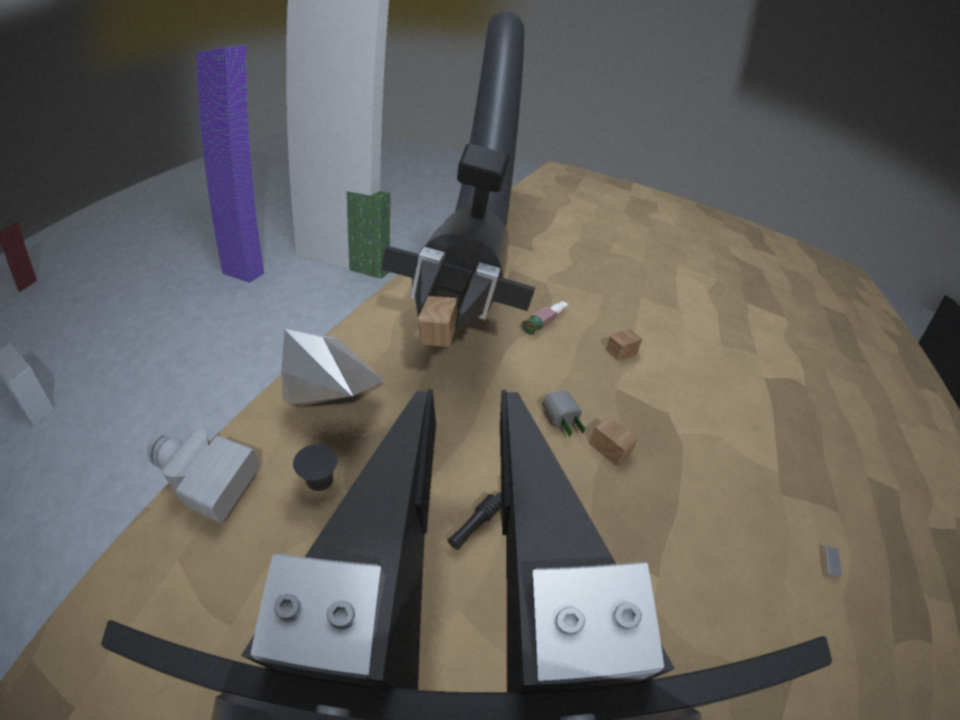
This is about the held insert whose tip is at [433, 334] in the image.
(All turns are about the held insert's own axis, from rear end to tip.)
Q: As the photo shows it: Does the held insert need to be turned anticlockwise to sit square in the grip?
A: No

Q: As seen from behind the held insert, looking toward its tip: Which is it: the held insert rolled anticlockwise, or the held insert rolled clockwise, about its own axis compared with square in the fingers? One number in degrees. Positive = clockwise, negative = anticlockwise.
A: 12.5

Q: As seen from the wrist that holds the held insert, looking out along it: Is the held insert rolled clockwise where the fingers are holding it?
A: Yes

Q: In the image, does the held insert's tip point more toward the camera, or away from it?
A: Toward

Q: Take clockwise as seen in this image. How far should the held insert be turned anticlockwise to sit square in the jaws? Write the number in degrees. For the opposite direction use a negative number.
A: -12.5
